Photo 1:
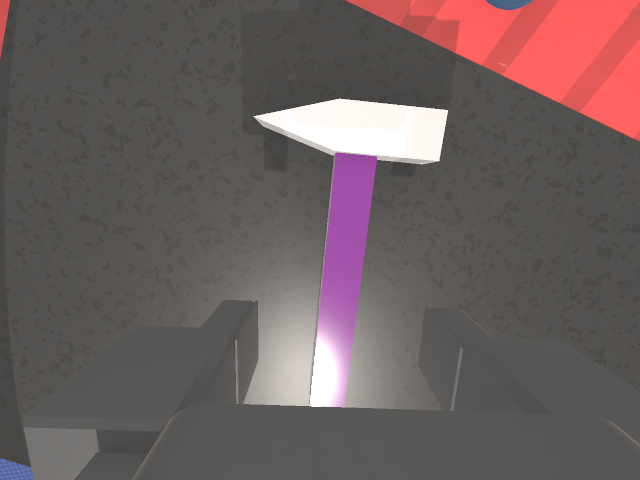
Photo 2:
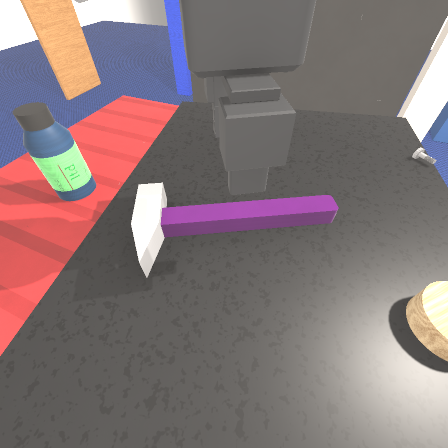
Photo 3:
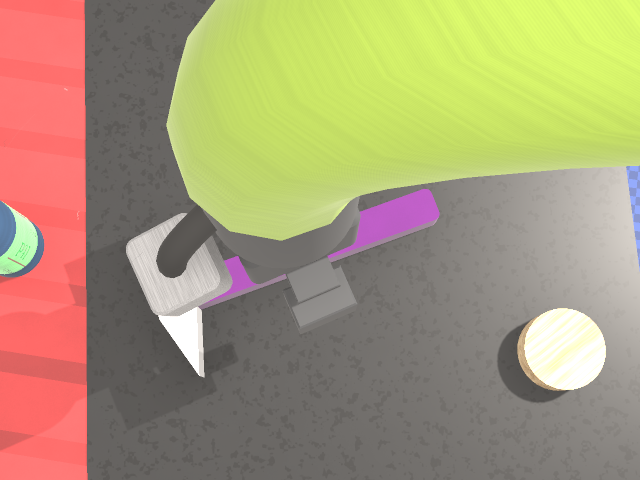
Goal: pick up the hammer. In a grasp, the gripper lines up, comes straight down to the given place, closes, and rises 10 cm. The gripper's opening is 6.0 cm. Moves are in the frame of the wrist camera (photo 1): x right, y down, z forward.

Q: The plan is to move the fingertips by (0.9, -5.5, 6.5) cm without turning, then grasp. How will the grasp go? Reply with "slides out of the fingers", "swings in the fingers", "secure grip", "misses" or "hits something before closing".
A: secure grip

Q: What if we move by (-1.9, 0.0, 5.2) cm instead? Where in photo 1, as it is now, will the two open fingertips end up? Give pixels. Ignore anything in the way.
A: (244, 300) and (353, 304)

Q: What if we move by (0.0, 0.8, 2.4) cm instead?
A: (269, 332) and (402, 336)

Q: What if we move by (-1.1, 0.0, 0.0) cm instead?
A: (227, 330) and (390, 336)

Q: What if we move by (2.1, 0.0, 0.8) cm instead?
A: (316, 324) and (467, 329)

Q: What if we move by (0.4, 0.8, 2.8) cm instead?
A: (280, 329) and (409, 333)

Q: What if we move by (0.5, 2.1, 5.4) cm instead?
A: (288, 337) and (396, 341)

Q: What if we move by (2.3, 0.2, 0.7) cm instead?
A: (319, 329) and (472, 334)
